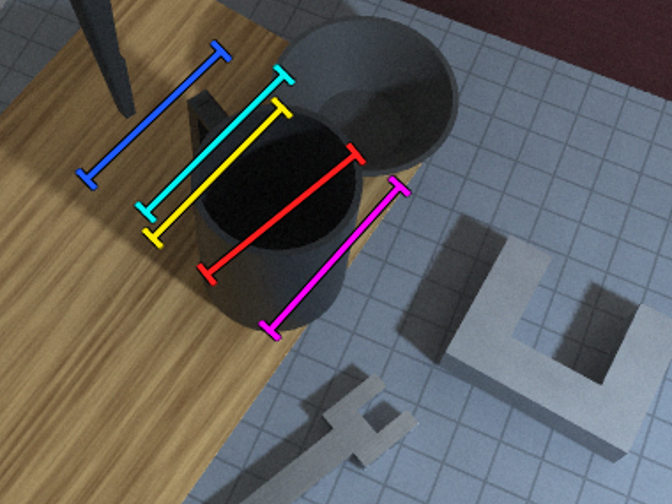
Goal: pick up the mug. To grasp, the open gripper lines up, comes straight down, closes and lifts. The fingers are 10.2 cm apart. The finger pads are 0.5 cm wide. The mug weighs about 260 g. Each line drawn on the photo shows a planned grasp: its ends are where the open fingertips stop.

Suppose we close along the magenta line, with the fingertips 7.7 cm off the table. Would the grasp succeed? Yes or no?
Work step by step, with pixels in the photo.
Open fingertips: (269, 330) and (399, 186)
Way in: clear.
The fingers overlap it by 2.7 cm from their tips.
They only catch its edge, so the first finger pushes it aside.
Answer: No
